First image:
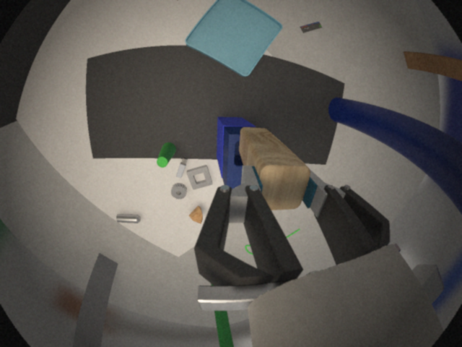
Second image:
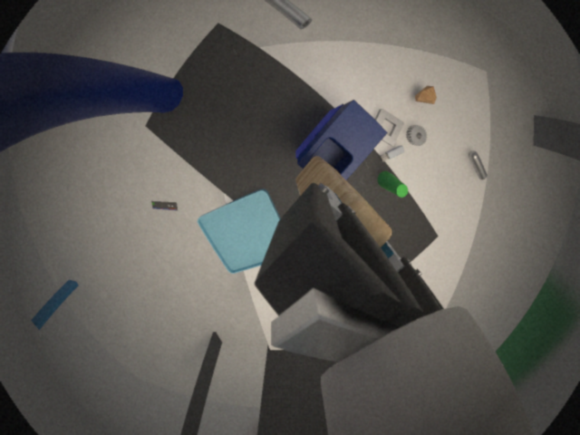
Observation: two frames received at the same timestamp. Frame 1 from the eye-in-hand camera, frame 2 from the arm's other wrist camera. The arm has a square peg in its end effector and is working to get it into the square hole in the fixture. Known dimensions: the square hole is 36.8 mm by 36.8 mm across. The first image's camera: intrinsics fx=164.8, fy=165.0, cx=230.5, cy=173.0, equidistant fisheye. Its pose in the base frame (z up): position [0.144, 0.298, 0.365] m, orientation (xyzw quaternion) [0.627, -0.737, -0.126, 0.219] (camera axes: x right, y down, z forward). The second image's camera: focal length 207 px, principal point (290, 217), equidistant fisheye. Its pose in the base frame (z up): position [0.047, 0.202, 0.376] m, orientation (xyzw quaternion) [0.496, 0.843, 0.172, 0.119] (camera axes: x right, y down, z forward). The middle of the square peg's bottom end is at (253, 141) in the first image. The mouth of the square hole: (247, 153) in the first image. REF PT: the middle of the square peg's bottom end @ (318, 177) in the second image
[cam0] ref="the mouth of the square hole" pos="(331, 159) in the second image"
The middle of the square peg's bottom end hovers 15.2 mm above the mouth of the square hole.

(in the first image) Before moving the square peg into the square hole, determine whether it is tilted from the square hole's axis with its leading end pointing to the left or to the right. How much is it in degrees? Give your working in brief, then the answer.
Leading end at (253, 141)
50 mm back along its center line: (262, 155)
If it were straight, that would be at (267, 155)
The difference has a component of 5.0 px to the left
At about 0.93 px/mm, that's 5.0 / 0.93 = 5.4 mm
Its back end leans asin(5.4 / 50) = 6° that way, so its leading end points to the right
Answer: Right, 6°
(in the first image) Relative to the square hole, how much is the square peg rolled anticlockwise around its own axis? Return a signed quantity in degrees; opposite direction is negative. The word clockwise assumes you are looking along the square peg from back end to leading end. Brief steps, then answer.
Across its leading end, its midline runs from (240, 140) to (266, 141)
Matched to the square hole, that would run from (240, 140) to (266, 141)
So it's rolled about 0°
Answer: 0
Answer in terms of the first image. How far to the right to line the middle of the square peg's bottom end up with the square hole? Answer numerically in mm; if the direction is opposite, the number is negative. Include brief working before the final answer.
Leading end at (253, 141), square hole at (247, 153)
Gap along the axis ≈ 15.2 mm
Pushed straight in, it lands at (250, 137)
Its miss has a component of 1.9 px to the right
Scale that way ≈ 0.7 px/mm
Offset = 1.9 / 0.7 = 2.7 mm
Answer: -2.7
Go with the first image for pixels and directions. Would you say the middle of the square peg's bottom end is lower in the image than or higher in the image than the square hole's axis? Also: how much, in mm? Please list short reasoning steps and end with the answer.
Leading end at (253, 141), square hole at (247, 153)
Gap along the axis ≈ 15.2 mm
Pushed straight in, it lands at (250, 137)
Its miss has a component of 16.0 px toward the top of the picture
Scale that way ≈ 0.69 px/mm
Offset = 16.0 / 0.69 = 23.2 mm
Answer: Higher, 23.2 mm
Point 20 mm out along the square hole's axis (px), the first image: (251, 159)
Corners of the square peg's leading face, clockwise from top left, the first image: (241, 127), (267, 129), (264, 154), (239, 153)
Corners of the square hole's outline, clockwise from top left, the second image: (329, 135), (354, 158), (333, 182), (307, 161)
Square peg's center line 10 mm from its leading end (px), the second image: (319, 180)
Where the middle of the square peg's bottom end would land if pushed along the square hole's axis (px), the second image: (316, 174)
